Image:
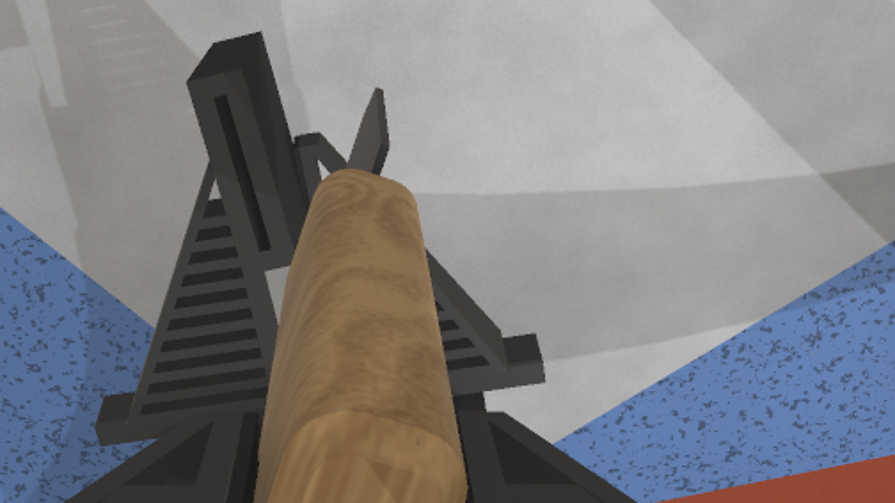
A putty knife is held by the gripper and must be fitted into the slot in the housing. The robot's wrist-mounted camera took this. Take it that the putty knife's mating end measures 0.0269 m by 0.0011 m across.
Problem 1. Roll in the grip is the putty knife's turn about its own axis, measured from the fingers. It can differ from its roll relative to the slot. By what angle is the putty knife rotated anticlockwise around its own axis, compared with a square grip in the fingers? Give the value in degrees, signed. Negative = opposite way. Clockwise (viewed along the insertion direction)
-18
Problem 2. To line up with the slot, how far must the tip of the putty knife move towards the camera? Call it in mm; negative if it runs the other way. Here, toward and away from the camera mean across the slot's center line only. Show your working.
Tip at x=351, y=155, slot at x=243, y=174
Gap along the axis ≈ 3.2 mm
Pushed straight in, it lands at x=352, y=148
Its miss has a component of 51.6 px nearer to the camera
Scale that way ≈ 5.74 px/mm
Offset = 51.6 / 5.74 = 9.0 mm
=> -9.0
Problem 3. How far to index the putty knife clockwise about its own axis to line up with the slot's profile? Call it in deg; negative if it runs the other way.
-32
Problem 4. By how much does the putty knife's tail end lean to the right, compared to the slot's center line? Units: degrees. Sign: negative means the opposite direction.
1
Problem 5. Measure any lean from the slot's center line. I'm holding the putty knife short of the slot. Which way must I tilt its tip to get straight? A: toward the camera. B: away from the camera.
A
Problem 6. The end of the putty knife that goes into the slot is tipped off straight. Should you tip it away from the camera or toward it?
toward
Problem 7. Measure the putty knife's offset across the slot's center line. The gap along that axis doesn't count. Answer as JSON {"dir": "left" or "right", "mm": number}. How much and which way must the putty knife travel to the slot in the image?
{"dir": "left", "mm": 16.4}
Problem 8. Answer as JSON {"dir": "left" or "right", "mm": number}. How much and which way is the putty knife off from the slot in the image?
{"dir": "right", "mm": 16.4}
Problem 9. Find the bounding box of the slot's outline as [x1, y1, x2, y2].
[213, 94, 271, 252]
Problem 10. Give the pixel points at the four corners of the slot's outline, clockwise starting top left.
x=213, y=97, x=226, y=94, x=271, y=249, x=259, y=252
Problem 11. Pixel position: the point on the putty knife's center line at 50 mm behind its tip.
x=351, y=279
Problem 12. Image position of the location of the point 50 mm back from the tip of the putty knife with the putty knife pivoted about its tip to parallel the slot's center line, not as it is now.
x=336, y=305
